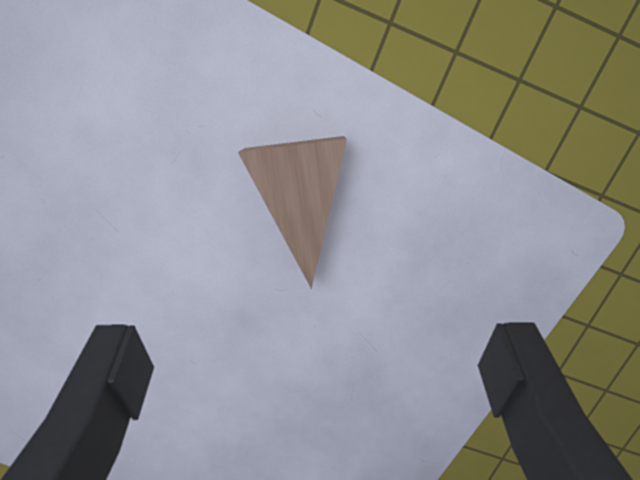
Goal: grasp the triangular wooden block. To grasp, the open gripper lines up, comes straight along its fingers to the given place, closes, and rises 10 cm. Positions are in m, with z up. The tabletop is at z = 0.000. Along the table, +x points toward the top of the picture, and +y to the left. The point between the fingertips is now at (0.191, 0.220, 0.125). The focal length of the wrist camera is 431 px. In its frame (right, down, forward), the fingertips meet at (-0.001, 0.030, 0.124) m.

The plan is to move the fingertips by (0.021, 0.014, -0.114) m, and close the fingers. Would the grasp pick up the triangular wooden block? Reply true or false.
true
